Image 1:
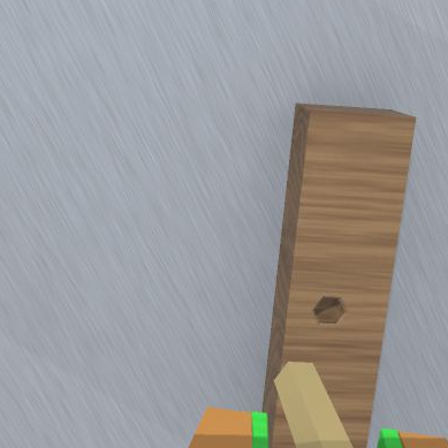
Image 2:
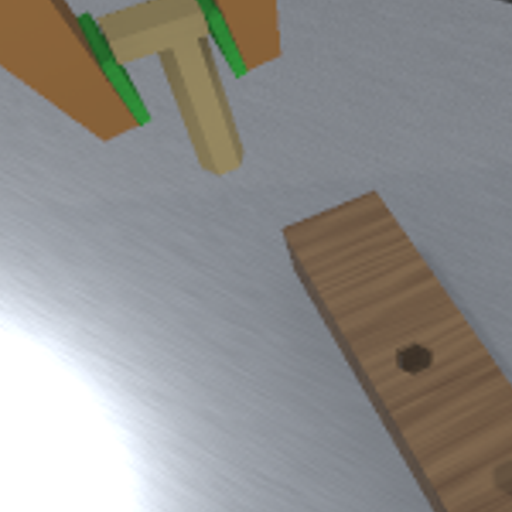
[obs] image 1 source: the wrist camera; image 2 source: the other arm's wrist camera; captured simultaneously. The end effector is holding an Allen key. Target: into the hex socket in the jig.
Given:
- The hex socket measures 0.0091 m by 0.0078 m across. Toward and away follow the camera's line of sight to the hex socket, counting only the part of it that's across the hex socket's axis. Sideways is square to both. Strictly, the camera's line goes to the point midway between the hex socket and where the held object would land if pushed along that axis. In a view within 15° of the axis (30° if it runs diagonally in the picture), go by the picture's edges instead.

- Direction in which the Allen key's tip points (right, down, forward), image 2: [0.03, 0.57, 0.82]
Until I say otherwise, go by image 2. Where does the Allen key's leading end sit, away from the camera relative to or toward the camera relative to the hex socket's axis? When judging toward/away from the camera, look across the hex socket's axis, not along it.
Away
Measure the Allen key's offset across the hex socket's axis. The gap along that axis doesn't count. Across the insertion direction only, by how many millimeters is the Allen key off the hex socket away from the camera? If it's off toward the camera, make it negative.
+10.0 mm
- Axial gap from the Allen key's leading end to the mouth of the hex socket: 64.2 mm
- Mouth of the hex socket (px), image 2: (414, 357)
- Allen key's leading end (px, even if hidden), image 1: (297, 380)
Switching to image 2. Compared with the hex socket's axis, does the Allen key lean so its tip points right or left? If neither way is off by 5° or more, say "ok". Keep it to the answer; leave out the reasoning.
ok
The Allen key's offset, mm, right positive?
-28.7 mm
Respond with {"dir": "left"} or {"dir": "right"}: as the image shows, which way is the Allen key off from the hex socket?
{"dir": "left"}
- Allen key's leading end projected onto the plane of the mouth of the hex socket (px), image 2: (291, 354)
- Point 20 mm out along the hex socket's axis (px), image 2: (407, 308)
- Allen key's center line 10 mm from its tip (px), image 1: (311, 414)
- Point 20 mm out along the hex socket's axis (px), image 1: (352, 346)
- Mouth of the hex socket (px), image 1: (330, 311)
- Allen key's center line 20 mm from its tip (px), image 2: (192, 74)
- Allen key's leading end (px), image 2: (223, 161)
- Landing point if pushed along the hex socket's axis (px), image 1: (245, 252)
